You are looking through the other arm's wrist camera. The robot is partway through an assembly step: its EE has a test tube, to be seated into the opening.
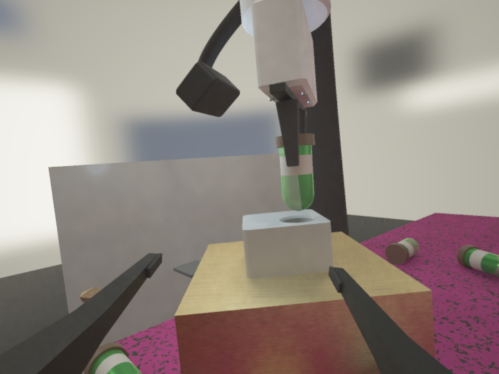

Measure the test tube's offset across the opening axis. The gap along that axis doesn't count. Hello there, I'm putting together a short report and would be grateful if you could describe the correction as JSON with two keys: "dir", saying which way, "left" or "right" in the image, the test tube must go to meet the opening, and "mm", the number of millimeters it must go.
{"dir": "left", "mm": 1.5}

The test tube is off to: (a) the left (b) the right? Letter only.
b

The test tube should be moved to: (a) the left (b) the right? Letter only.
a
